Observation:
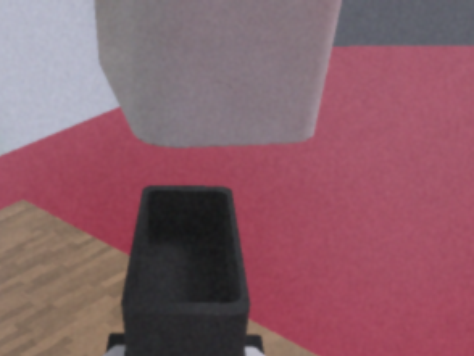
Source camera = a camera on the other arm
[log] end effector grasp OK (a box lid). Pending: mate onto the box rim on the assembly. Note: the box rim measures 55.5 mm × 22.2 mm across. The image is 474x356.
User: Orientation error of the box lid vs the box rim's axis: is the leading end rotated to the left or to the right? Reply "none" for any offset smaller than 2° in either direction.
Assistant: none
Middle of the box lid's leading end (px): (187, 92)
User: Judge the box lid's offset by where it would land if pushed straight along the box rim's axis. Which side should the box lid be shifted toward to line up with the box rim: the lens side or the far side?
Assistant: the lens side
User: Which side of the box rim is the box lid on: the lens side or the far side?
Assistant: the far side
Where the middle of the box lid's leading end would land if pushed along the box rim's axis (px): (186, 214)
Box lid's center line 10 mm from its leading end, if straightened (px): (188, 25)
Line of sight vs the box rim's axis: 64°
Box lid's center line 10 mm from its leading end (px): (189, 25)
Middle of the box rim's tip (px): (186, 236)
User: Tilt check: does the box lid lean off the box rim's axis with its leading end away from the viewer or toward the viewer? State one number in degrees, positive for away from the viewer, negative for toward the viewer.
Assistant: 0
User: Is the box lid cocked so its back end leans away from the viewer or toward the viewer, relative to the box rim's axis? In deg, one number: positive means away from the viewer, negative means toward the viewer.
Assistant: 0
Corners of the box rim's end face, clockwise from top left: (143, 184), (231, 186), (252, 315), (118, 313)
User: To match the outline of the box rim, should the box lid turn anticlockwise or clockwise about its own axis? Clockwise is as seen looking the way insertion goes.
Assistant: Clockwise
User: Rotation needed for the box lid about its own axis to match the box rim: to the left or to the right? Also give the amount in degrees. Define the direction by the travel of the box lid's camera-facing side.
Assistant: 14° left
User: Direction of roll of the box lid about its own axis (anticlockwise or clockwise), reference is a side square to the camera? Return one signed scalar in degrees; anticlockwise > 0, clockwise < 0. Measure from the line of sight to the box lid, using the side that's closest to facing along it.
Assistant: 14
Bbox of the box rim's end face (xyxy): [118, 184, 252, 315]
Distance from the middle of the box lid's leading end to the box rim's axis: 10 mm
